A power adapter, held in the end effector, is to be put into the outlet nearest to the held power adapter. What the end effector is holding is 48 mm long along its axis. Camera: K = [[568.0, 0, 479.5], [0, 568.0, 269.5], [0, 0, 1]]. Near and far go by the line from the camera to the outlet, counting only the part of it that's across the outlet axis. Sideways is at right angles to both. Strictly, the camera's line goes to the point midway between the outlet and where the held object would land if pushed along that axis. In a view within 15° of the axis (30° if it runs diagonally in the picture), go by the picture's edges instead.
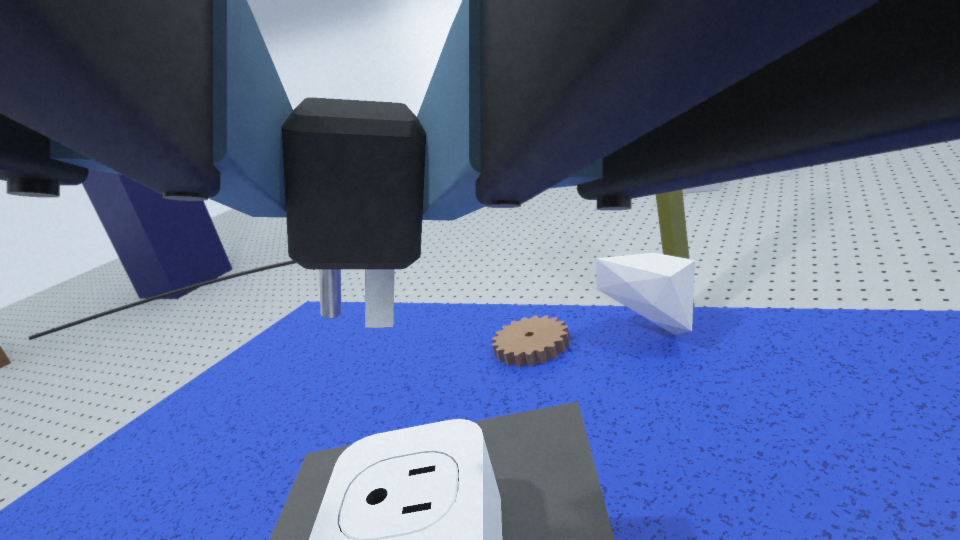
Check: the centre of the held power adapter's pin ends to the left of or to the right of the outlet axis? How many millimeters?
4.5 mm right

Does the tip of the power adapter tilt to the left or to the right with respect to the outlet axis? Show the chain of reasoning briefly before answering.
Tip at (356, 314)
30 mm back along its center line: (356, 192)
If it were straight, that would be at (314, 194)
The difference has a component of 39.3 px to the right
At about 4.66 px/mm, that's 39.3 / 4.66 = 8.4 mm
Its top leans asin(8.4 / 30) = 16° that way, so its tip points to the left
Final answer: left

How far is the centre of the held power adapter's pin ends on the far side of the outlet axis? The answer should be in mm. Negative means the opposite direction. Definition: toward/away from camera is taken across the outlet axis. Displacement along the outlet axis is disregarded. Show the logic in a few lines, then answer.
Tip at (356, 314), outlet at (399, 492)
Gap along the axis ≈ 44.3 mm
Pushed straight in, it lands at (407, 460)
Its miss has a component of 26.3 px further from the camera
Scale that way ≈ 2.48 px/mm
Offset = 26.3 / 2.48 = 10.6 mm
Final answer: 10.6

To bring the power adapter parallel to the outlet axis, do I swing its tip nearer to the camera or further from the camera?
nearer

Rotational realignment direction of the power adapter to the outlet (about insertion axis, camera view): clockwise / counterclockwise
clockwise
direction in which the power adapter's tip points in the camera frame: [-0.08, 0.92, 0.39]
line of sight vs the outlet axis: 51 degrees
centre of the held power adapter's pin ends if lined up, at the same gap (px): (343, 338)
